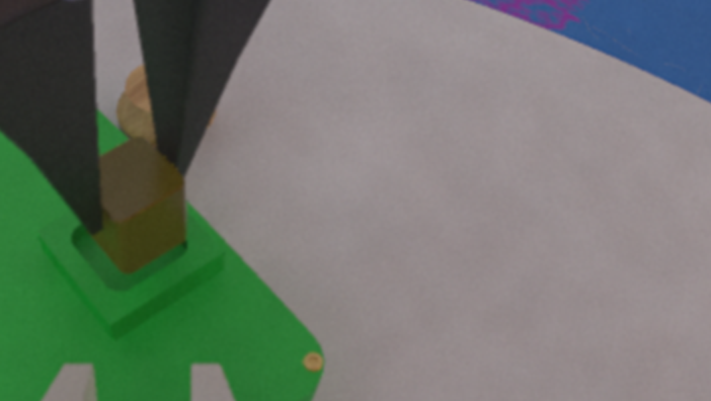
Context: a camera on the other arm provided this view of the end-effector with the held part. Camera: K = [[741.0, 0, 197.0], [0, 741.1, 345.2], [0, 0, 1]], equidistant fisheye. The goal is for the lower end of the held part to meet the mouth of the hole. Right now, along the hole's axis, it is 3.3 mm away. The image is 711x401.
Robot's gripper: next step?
Shift the held part 0.0022 m left. Then guide it straight in.

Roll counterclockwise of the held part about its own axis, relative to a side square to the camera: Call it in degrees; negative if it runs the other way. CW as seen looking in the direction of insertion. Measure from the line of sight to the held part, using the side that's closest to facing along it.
29
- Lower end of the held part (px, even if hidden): (136, 231)
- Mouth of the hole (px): (128, 240)
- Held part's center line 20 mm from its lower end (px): (130, 183)
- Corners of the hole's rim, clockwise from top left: (63, 234), (140, 188), (195, 248), (116, 298)
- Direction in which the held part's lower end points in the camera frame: [0.00, 0.44, 0.90]
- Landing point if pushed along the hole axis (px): (136, 239)
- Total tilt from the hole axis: 0 degrees
